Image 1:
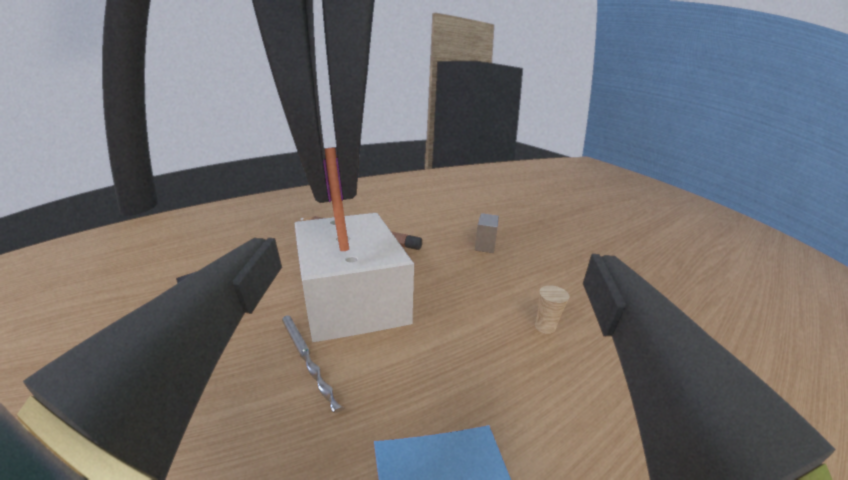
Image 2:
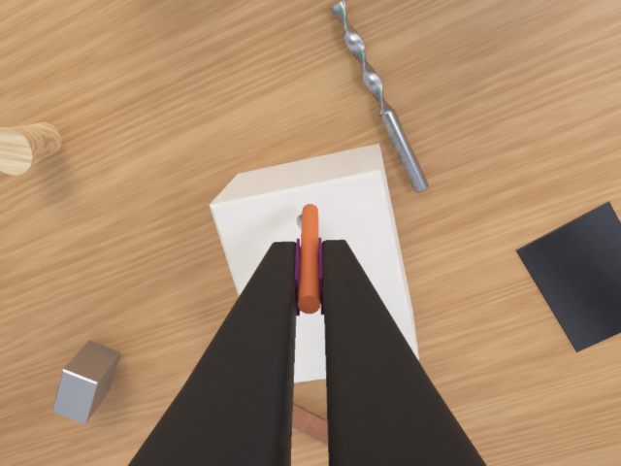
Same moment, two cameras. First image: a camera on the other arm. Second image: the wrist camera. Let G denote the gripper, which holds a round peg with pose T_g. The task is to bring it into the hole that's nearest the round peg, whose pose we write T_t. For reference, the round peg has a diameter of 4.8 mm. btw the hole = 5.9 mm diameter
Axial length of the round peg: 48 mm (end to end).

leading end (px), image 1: [344, 249]
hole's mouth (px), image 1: [351, 259]
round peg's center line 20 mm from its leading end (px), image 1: [338, 208]
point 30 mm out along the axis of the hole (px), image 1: [348, 202]
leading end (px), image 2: [310, 211]
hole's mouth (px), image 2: [305, 222]
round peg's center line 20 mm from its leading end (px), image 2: [309, 243]
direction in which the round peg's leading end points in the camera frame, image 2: [-0.01, -0.46, 0.89]
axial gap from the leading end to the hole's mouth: 9 mm
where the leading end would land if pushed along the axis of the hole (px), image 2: [313, 201]
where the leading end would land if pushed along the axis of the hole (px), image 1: [345, 266]
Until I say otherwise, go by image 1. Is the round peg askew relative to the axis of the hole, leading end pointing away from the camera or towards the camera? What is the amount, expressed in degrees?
6.3° towards
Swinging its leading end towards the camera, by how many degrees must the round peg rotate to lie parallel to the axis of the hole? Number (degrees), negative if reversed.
-6.3
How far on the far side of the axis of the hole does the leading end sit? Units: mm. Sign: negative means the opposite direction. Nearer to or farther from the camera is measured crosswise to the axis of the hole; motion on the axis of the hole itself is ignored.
-7
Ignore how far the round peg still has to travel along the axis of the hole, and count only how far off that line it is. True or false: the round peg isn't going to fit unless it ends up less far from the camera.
False
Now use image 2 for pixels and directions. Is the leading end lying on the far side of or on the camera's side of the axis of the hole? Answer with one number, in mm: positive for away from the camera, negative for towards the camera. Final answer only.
-7
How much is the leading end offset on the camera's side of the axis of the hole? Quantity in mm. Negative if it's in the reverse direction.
7
